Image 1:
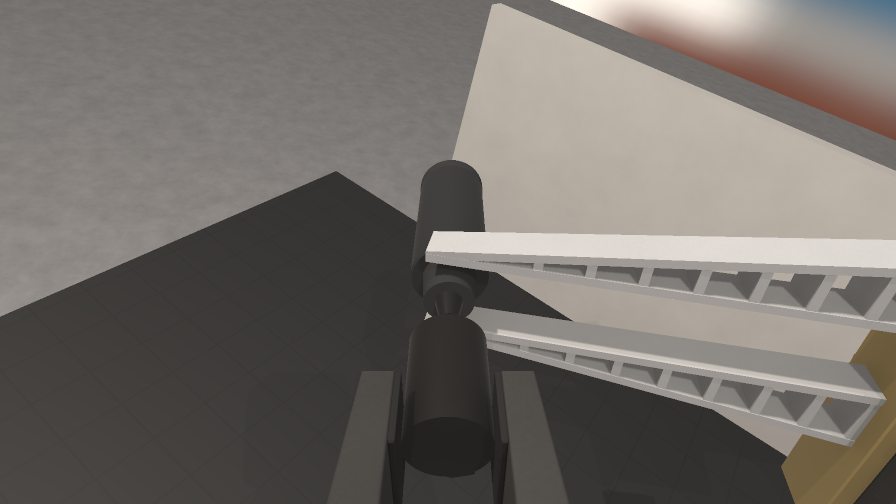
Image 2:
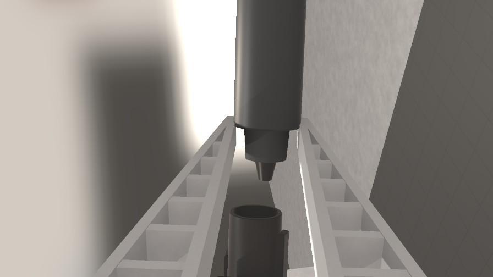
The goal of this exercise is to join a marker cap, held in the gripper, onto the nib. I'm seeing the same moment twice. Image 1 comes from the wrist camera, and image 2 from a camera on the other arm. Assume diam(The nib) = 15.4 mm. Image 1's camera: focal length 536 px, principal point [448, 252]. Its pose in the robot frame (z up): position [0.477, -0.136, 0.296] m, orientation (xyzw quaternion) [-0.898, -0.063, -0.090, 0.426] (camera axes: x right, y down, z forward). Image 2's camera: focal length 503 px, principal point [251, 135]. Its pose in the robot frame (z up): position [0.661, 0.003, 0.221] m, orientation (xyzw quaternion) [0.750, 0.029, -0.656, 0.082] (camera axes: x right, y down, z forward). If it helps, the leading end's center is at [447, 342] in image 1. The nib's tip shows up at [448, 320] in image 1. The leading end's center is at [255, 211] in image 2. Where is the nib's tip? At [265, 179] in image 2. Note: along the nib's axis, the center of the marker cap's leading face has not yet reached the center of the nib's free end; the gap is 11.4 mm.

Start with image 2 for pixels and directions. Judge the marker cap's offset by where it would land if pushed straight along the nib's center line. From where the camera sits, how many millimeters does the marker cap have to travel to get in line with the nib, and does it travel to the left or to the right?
2.8 mm, to the right
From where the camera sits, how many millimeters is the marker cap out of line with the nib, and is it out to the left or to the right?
2.8 mm, to the left
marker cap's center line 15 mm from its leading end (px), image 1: [447, 391]
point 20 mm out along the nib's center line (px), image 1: [447, 377]
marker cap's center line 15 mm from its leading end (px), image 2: [254, 253]
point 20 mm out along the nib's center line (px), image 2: [263, 235]
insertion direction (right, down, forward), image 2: [0.03, -0.99, -0.15]
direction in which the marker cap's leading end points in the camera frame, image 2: [0.03, -0.99, -0.13]
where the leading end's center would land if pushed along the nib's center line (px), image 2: [256, 179]
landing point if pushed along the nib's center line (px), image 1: [448, 311]
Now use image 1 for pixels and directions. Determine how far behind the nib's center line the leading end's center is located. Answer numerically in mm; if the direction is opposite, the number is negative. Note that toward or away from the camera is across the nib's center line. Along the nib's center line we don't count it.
-2.8
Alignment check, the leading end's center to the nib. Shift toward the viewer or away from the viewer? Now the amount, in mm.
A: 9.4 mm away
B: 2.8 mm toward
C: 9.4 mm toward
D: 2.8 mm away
D
